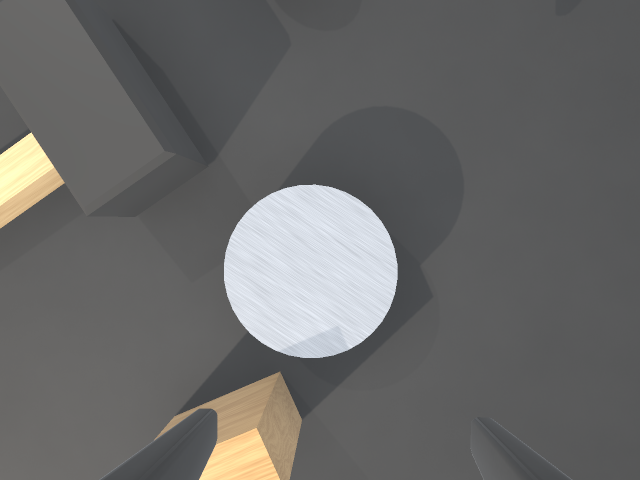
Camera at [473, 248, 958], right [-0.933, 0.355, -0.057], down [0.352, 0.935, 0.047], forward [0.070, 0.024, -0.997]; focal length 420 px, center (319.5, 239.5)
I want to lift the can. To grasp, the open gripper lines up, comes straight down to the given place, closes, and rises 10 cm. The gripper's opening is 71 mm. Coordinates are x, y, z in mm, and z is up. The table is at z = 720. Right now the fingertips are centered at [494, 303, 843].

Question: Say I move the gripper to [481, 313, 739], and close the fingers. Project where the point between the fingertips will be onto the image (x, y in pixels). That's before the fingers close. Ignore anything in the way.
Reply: [373, 342]

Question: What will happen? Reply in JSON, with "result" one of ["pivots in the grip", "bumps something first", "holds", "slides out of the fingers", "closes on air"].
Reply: {"result": "bumps something first"}

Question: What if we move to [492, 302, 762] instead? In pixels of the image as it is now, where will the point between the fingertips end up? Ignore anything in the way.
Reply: [346, 342]

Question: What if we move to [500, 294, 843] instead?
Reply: [312, 406]

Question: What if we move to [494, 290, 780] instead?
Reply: [331, 329]
